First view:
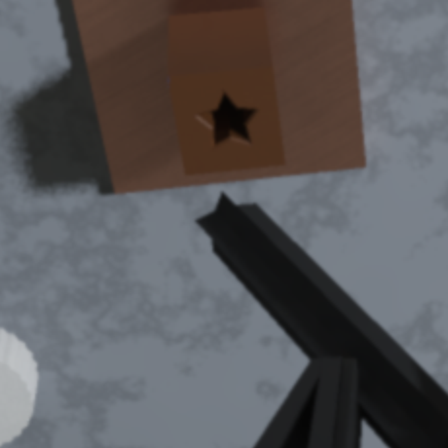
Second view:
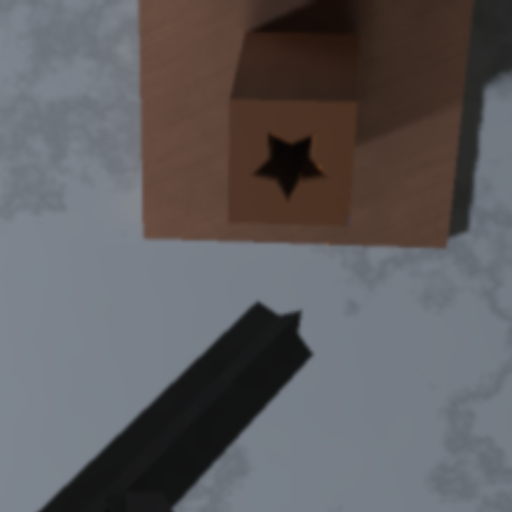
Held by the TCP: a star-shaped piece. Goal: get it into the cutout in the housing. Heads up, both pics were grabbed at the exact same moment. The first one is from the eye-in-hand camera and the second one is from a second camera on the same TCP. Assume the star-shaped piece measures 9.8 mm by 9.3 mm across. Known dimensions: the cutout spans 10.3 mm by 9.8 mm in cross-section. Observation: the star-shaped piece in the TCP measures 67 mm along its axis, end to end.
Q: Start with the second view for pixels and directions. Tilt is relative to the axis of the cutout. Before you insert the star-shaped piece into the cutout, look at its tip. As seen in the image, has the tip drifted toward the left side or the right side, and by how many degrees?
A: The right side, 21 degrees
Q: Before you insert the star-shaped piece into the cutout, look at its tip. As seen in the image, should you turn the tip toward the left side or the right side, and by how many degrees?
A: The left side, 21 degrees
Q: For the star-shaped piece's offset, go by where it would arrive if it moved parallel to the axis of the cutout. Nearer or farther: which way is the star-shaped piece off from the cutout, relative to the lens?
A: Farther
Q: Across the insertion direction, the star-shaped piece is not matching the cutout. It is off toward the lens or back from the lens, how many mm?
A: Back from the lens, 4.1 mm.
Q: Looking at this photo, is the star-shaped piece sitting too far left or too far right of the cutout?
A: It's sitting too far right.
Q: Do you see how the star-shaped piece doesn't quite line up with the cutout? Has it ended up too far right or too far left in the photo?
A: It's ended up too far right.
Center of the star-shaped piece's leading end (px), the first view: (227, 221)
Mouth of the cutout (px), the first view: (228, 122)
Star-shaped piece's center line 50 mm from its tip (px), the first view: (383, 386)
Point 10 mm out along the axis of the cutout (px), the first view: (229, 145)
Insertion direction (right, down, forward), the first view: [-0.18, -0.58, 0.79]
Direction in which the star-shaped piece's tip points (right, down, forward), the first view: [-0.52, -0.51, 0.69]
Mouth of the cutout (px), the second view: (290, 164)
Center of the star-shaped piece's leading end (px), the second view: (278, 335)
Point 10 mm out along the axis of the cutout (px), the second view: (287, 190)
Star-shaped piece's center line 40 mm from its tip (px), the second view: (127, 490)
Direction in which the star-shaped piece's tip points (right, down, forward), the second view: [0.48, -0.52, 0.71]
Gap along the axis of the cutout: 46.2 mm
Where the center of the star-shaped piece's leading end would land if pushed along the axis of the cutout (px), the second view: (294, 190)
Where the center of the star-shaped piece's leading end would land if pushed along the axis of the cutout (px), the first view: (220, 100)
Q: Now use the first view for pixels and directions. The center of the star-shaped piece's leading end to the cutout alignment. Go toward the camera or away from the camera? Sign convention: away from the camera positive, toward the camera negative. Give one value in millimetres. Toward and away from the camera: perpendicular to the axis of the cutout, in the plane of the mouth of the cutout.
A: 4.1
